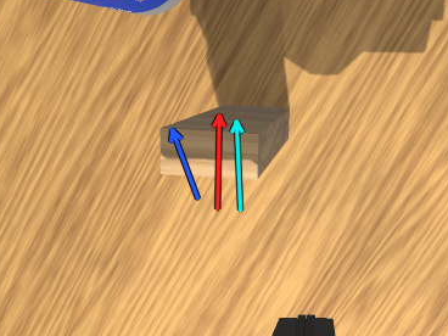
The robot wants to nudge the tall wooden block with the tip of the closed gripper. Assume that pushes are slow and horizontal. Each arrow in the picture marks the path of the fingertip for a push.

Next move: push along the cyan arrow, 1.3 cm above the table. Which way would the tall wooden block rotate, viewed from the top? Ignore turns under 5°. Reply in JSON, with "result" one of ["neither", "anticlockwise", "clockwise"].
{"result": "clockwise"}
